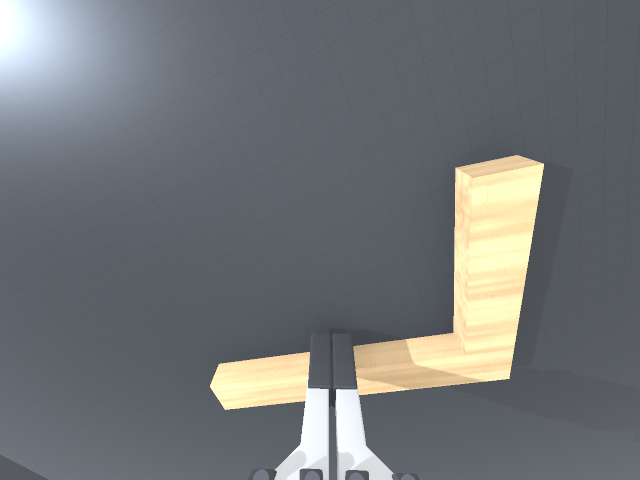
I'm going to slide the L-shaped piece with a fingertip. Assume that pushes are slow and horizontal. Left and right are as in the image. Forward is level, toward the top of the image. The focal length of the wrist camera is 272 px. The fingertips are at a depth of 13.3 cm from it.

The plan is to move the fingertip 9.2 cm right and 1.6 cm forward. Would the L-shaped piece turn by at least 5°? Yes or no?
No

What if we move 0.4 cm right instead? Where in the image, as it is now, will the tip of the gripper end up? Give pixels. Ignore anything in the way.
[340, 343]

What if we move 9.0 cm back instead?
[328, 440]

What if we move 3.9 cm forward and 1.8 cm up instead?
[334, 309]

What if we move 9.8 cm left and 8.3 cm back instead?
[176, 430]

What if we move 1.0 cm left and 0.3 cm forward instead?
[310, 338]
